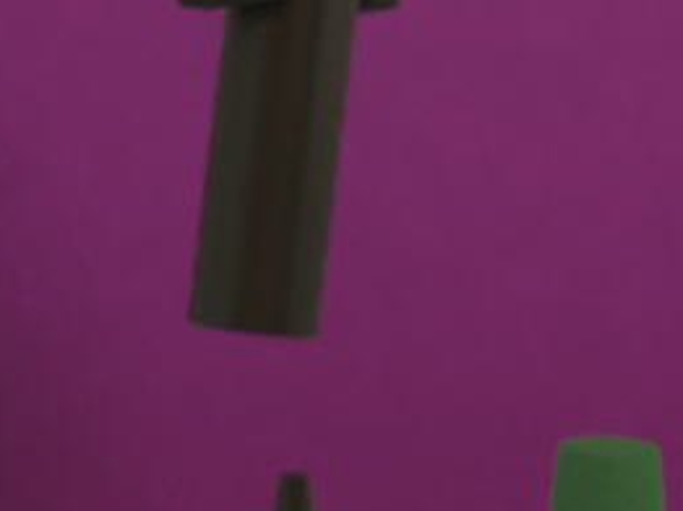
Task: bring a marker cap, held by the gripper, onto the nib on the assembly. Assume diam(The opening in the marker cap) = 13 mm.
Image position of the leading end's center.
(252, 331)
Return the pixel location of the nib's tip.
(294, 475)
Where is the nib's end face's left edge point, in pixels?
(279, 475)
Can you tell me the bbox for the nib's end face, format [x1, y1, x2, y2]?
[279, 472, 309, 478]
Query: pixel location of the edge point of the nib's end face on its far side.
(294, 472)
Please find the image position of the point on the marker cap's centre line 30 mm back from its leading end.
(282, 80)
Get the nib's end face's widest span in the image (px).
30 px
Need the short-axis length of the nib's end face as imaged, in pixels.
6 px
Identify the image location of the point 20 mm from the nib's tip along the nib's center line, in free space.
(297, 309)
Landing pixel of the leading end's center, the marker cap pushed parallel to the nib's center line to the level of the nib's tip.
(250, 473)
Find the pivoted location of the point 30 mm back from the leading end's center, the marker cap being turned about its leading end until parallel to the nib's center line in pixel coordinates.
(255, 76)
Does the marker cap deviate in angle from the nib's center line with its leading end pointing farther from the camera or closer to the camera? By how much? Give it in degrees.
closer, 5 degrees
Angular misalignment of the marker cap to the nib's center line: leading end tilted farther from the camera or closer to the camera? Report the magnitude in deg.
closer, 5 degrees
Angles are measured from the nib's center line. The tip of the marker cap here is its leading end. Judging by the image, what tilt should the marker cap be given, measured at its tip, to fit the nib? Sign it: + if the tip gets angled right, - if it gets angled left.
6°
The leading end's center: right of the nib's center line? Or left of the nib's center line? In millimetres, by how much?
left, 5 mm
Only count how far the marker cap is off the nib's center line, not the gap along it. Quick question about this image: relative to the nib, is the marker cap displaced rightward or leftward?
It's displaced leftward.
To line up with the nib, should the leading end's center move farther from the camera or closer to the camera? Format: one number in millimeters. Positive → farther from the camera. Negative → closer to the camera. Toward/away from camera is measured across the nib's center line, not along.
-1
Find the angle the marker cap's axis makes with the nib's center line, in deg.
8 degrees
